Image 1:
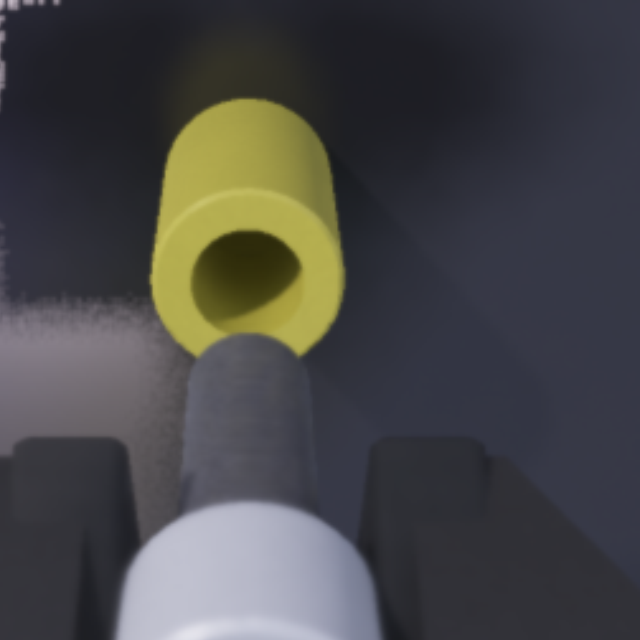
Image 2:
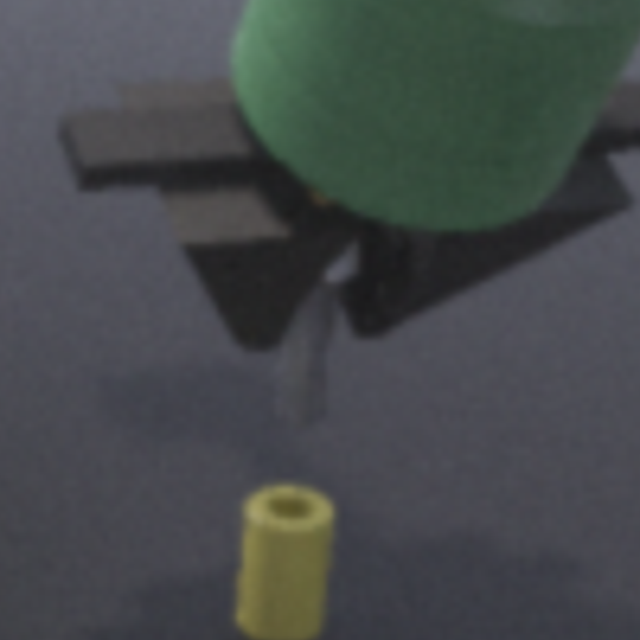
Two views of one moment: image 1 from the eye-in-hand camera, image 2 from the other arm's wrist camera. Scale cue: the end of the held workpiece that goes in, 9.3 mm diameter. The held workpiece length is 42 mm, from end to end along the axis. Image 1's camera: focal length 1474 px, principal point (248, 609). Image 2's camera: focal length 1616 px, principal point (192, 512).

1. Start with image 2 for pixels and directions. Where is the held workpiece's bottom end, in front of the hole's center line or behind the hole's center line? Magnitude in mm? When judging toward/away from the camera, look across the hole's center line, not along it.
behind, 0.1 mm
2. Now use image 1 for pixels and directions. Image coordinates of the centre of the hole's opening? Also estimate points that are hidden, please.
(247, 284)
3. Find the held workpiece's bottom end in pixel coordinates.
(248, 385)
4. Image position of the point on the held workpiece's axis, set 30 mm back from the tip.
(248, 612)
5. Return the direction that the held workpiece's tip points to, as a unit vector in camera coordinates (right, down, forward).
[0.00, -0.58, 0.82]
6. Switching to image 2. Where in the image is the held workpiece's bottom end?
(300, 415)
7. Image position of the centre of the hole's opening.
(290, 507)
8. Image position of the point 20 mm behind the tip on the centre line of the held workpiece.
(310, 315)
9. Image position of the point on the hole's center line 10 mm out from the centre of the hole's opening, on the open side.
(295, 461)
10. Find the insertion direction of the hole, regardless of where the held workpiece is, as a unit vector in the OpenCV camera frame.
[-0.06, 0.87, 0.49]
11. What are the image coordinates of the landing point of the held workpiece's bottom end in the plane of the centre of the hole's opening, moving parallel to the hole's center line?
(291, 506)
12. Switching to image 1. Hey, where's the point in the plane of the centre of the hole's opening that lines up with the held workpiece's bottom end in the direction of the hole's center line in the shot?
(248, 283)
